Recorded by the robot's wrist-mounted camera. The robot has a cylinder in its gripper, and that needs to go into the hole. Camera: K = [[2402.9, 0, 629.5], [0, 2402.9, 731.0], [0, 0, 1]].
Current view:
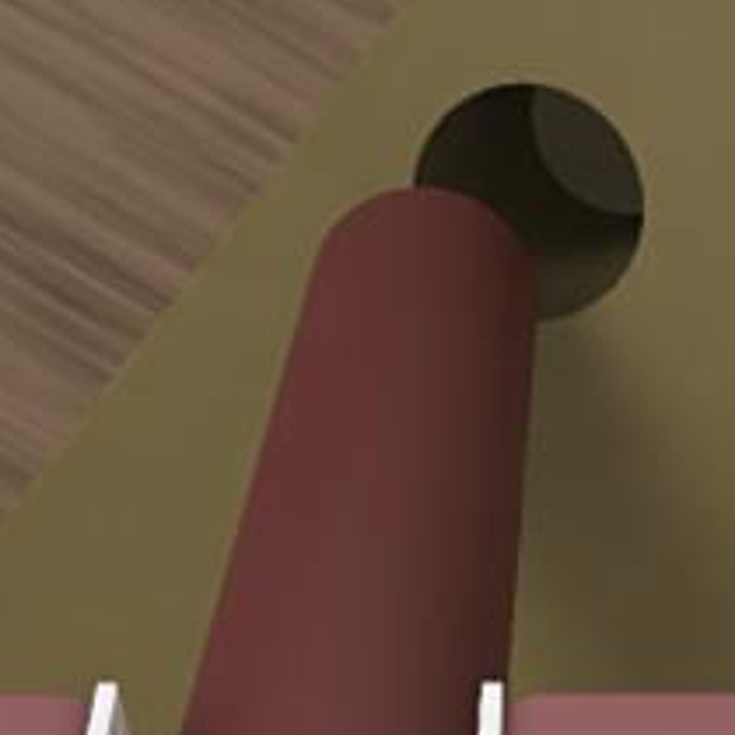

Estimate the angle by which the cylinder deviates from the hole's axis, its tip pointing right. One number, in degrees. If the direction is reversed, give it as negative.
-10
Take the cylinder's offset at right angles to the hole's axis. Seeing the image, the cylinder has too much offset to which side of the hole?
The left
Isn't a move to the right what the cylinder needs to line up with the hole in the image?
Yes
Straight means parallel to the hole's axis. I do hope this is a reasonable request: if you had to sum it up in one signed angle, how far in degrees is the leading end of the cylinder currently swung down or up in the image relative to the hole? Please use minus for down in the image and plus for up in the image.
+10°
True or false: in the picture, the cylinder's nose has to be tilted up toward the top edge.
False
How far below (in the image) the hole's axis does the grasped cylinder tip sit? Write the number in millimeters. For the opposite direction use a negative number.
5
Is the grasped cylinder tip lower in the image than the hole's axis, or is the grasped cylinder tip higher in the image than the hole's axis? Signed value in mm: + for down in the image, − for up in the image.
5
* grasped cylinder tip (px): (424, 296)
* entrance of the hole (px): (527, 204)
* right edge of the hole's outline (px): (644, 208)
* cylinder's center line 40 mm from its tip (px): (360, 654)
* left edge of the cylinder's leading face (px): (311, 300)
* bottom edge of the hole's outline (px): (529, 322)
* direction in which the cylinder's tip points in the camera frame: [0.00, -0.55, 0.84]
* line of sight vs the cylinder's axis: 23°
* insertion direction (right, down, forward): [0.17, -0.38, 0.91]
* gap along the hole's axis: 5 mm
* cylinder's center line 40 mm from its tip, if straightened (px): (197, 499)
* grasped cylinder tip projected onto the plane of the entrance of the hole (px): (444, 279)
